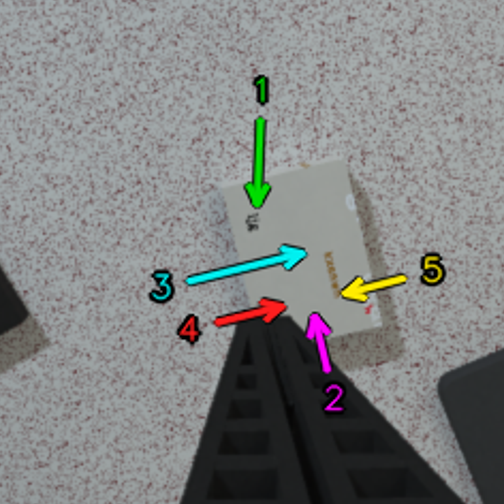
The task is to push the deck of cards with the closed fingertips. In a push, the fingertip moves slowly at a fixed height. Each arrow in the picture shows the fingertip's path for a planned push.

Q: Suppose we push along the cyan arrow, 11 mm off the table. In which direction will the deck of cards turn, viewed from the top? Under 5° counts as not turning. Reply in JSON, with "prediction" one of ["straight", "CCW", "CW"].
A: {"prediction": "straight"}
